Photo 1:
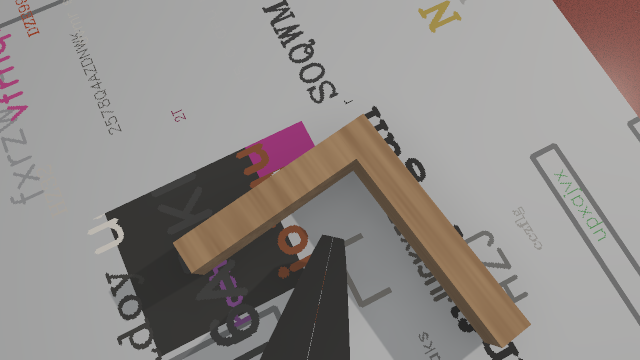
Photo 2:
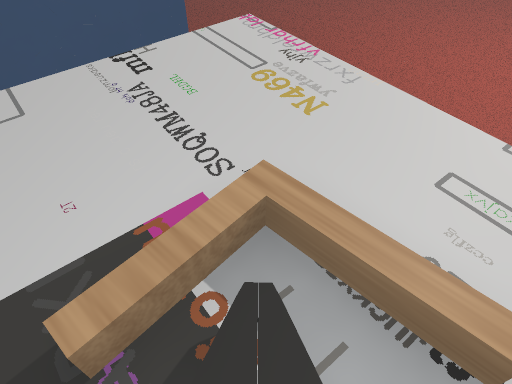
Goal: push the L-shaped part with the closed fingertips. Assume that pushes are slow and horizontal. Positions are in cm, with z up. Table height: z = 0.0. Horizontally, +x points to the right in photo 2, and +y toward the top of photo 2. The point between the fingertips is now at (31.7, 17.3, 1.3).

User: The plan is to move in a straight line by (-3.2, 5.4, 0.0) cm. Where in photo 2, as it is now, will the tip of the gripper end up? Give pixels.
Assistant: (202, 206)

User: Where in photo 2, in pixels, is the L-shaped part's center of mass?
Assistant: (280, 259)

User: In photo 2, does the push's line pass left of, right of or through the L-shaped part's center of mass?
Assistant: Left of it

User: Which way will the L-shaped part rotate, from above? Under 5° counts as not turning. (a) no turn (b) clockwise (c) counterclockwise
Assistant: b
